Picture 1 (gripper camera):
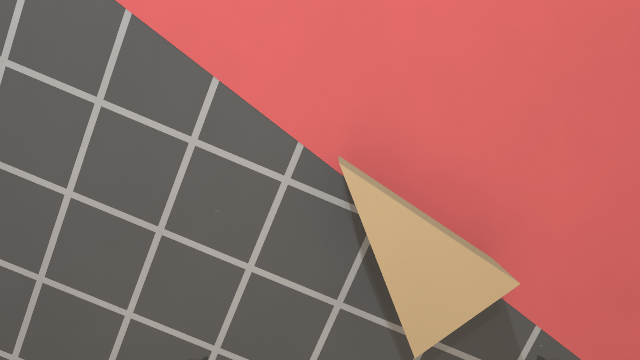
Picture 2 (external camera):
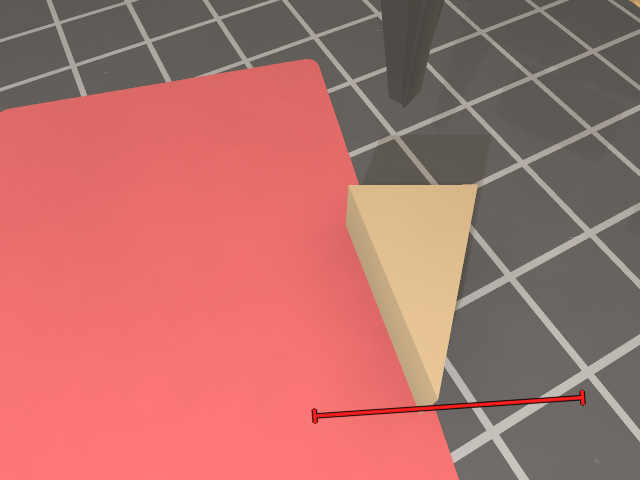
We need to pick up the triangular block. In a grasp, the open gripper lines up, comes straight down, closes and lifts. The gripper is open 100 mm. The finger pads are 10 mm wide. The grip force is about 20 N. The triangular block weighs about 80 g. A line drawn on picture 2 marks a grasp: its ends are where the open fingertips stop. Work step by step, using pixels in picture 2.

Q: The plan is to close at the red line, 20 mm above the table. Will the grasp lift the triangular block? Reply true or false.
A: Open fingertips: (314, 416) and (582, 397)
Way in: clear.
The fingers overlap it by 14 mm from their tips.
Width at the pads: 2 mm
Once gripped, the pads press on it about 20° from head-on.
Weight: about 80 g
Center of mass: (413, 263), 58 mm horizontally from the middle of where it's gripped
The pads can hold that.
Answer: true
